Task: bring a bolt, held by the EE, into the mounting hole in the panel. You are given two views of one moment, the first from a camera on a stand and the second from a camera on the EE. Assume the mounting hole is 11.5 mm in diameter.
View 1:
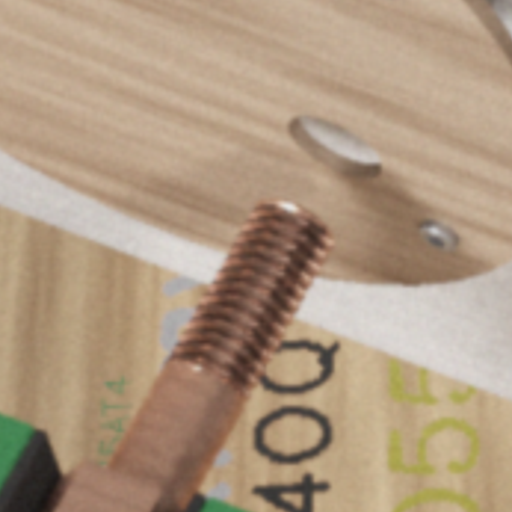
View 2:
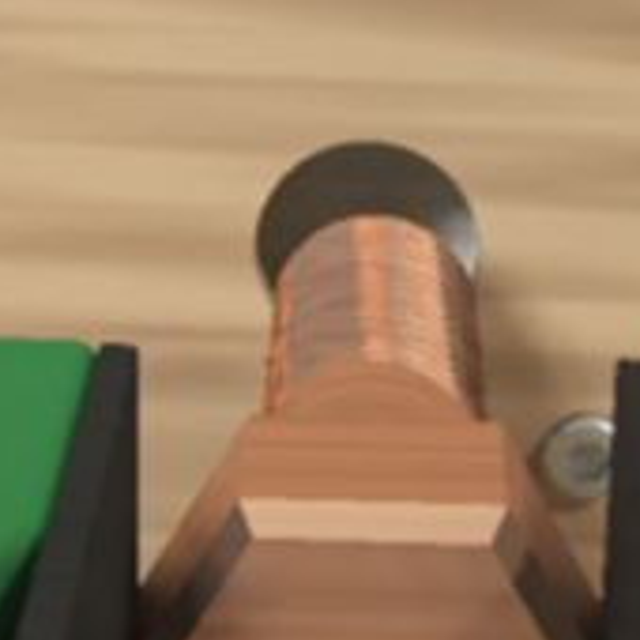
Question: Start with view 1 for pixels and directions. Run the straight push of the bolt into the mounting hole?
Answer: Yes. It's lined up and straight, so push it straight in.
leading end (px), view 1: [296, 223]
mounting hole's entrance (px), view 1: [334, 147]
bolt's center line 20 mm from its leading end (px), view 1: [209, 377]
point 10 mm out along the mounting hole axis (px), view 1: [292, 222]
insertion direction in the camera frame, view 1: [0.40, -0.75, 0.53]
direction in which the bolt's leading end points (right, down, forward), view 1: [0.40, -0.75, 0.53]
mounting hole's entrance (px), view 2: [366, 250]
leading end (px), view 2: [374, 311]
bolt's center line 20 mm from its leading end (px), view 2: [371, 459]
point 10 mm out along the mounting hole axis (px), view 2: [364, 313]
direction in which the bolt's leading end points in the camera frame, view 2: [0.00, -0.36, 0.93]
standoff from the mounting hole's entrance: 0.0100 m
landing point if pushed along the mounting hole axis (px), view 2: [376, 248]
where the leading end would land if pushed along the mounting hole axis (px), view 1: [338, 148]
